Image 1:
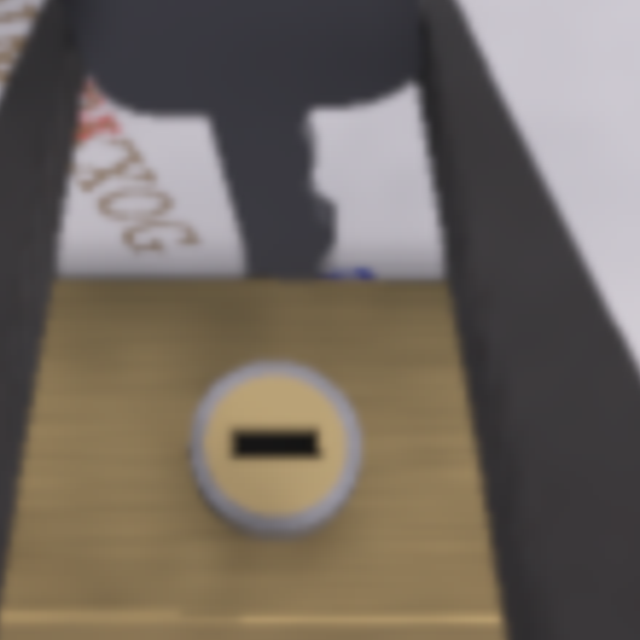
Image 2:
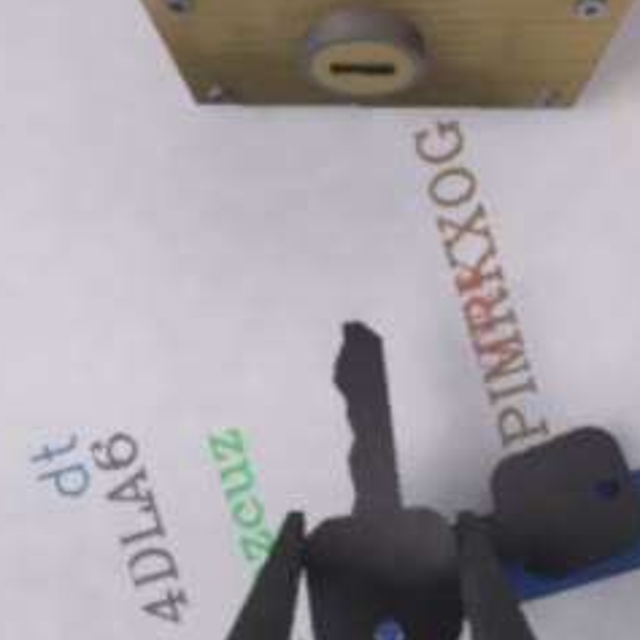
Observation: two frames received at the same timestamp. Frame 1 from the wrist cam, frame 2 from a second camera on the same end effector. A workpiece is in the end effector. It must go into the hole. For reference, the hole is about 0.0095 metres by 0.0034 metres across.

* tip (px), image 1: [301, 268]
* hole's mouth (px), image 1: [275, 443]
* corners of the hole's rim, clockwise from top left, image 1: [230, 427], [320, 428], [321, 460], [229, 459]
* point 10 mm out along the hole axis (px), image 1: [278, 408]
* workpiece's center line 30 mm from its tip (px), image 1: [262, 85]
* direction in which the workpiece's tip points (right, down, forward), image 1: [0.13, 0.60, 0.79]
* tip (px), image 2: [351, 322]
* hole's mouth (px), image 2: [362, 69]
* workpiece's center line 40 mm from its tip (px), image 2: [383, 582]
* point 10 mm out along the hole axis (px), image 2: [361, 139]
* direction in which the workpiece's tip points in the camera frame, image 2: [-0.12, -0.99, -0.06]
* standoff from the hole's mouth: 36 mm
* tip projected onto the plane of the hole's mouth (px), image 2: [354, 78]
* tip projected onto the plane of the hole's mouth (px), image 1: [287, 418]

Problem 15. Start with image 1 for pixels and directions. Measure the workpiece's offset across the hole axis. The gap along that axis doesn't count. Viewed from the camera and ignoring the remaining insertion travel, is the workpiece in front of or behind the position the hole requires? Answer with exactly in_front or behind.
behind

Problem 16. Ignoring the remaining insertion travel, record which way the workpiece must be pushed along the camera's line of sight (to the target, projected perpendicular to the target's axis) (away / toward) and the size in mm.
Toward, 3 mm

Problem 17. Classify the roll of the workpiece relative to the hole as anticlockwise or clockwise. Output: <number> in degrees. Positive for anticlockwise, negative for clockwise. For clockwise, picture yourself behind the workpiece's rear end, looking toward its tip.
0

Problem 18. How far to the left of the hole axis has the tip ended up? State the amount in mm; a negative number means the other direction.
-1

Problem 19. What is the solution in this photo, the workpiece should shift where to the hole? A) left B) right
A
